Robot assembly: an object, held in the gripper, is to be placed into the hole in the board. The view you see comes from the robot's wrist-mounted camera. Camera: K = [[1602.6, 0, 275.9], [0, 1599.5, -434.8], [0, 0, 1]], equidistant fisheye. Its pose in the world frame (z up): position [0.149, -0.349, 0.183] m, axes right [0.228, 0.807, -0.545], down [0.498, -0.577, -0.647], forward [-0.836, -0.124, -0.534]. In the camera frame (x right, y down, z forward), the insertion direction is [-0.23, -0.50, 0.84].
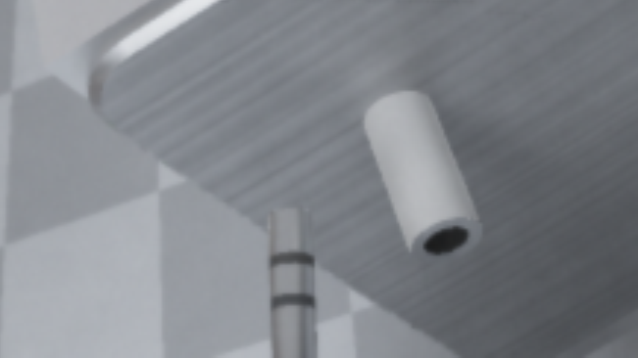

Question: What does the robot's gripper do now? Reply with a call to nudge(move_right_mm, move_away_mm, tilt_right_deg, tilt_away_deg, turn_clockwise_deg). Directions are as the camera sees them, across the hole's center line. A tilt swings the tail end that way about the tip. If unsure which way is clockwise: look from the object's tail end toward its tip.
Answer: nudge(11.4, 14.1, 14, -11, 0)

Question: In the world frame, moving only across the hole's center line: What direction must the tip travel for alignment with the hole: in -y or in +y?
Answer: +y

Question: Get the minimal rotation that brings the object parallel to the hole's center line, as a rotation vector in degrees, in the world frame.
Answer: [0, -5, 17]

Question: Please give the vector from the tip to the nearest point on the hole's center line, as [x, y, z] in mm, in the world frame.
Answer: [0.0, 5.6, -17.2]

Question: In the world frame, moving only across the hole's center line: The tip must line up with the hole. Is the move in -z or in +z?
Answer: -z

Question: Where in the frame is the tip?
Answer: (289, 210)

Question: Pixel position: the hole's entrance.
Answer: (446, 240)

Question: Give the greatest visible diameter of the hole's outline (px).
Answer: 48 px

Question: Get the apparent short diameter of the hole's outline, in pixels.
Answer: 24 px

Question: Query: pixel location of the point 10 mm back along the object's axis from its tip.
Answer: (293, 327)

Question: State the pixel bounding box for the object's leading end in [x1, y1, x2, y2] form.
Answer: [274, 205, 305, 216]

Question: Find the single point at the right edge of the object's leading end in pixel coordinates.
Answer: (305, 209)

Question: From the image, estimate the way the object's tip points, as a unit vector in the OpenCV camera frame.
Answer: [-0.02, -0.71, 0.71]

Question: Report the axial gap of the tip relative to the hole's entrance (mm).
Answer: 1.4 mm

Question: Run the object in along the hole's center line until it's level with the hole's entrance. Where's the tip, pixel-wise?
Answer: (285, 197)
